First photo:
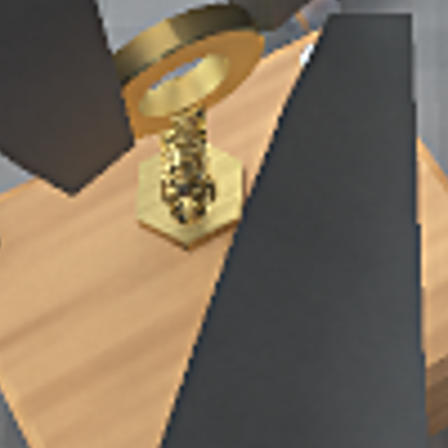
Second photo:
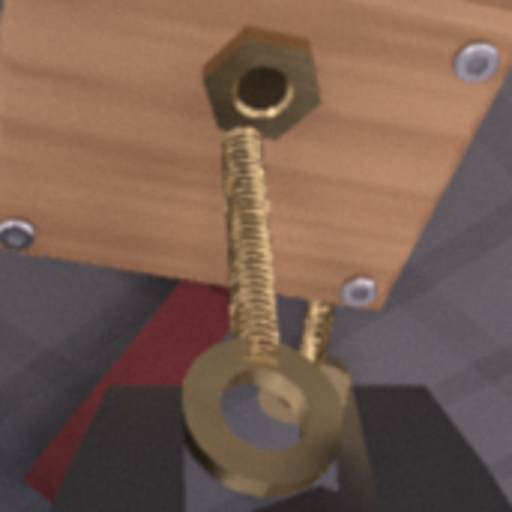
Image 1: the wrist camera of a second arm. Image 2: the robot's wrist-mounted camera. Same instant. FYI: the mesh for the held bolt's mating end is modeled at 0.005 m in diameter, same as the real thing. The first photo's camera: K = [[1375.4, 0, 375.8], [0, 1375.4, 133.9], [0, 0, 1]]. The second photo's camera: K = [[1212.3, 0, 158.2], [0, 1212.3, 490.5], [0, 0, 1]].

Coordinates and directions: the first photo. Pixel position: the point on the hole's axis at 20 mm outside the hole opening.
(166, 112)

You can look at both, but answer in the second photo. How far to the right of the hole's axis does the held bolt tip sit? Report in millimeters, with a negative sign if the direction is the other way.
-3

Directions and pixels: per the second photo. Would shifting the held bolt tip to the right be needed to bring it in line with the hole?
Yes

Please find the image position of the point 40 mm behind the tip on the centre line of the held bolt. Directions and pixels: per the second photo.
(261, 432)

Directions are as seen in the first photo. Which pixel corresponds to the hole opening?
(189, 189)

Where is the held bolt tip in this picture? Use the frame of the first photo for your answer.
(188, 206)

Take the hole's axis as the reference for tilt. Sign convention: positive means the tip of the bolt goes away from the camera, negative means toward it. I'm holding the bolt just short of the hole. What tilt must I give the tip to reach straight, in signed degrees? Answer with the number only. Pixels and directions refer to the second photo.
7.7

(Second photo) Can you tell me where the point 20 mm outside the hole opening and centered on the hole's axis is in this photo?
(273, 206)

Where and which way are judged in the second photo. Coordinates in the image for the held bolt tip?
(241, 141)

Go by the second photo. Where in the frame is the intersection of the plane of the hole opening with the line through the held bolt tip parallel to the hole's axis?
(239, 117)

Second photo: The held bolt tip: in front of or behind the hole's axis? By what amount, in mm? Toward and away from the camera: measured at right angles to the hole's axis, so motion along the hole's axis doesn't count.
Behind, 3 mm

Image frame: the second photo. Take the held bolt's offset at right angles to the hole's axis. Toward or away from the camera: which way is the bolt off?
Away from the camera

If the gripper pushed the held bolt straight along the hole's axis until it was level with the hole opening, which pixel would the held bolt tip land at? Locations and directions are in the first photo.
(193, 221)

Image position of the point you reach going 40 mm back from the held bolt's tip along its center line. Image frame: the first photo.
(176, 65)

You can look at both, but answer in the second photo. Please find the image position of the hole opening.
(262, 91)
